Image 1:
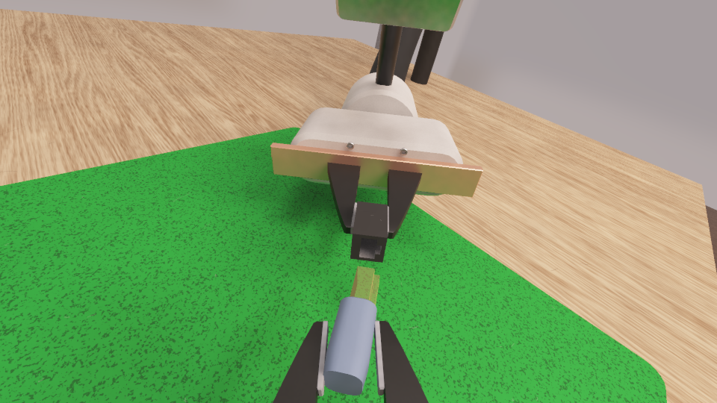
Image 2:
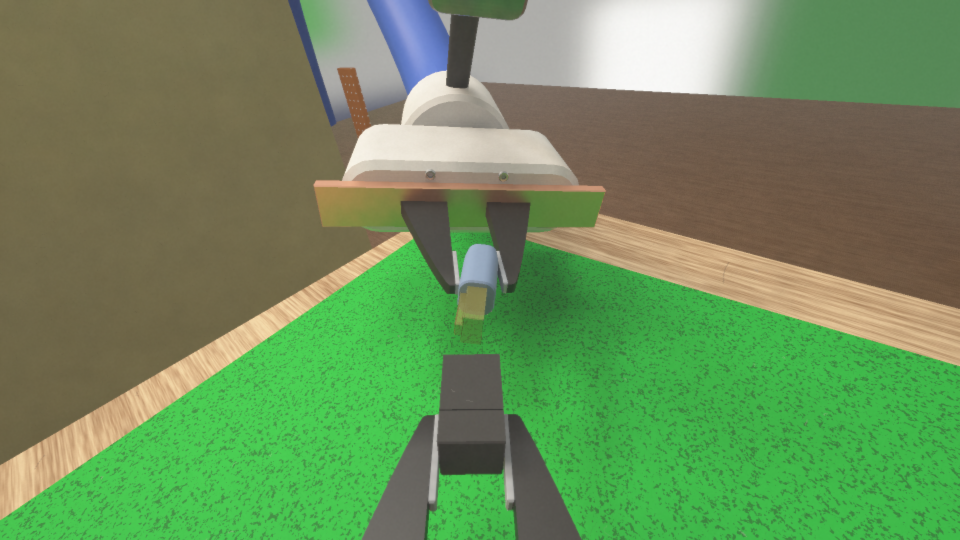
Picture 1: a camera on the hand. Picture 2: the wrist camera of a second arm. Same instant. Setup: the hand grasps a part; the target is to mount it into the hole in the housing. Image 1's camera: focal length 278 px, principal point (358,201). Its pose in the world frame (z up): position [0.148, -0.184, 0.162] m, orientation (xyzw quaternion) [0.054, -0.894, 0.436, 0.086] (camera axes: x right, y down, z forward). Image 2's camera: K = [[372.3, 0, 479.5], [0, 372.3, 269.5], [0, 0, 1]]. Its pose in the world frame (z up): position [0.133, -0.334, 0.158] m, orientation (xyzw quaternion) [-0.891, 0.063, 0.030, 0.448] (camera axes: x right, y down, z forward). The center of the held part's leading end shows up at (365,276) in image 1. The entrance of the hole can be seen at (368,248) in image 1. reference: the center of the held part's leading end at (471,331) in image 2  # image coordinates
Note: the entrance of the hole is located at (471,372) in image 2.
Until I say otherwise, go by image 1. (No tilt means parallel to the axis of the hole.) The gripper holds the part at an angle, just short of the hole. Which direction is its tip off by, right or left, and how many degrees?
Right, 6 degrees
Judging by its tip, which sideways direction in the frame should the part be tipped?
Left
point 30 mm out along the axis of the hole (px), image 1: (363,310)
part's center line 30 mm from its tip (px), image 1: (349,353)
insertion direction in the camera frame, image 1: [0.09, -0.58, 0.81]
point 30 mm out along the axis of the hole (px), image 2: (471,299)
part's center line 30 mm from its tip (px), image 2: (480,272)
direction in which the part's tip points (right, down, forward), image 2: [-0.09, 0.61, -0.79]
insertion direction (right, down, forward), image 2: [0.02, 0.62, -0.79]
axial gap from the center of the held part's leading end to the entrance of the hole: 15.3 mm
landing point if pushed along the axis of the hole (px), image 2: (471,372)
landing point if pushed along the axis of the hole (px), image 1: (368,248)
